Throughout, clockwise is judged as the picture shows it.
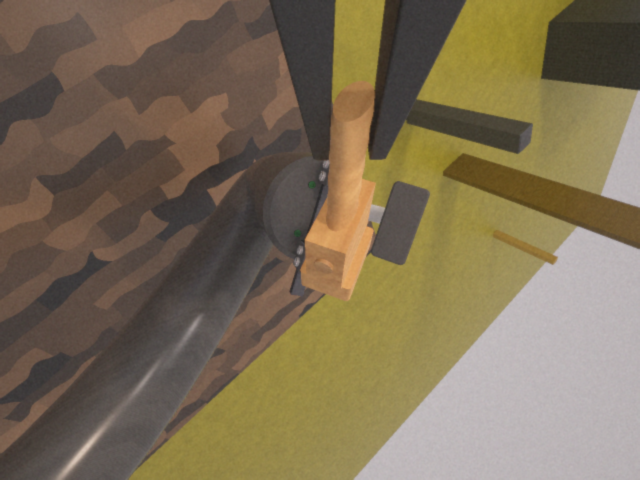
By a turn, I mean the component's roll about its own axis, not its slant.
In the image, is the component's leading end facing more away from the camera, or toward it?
away
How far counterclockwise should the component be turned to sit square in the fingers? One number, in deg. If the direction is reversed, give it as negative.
22
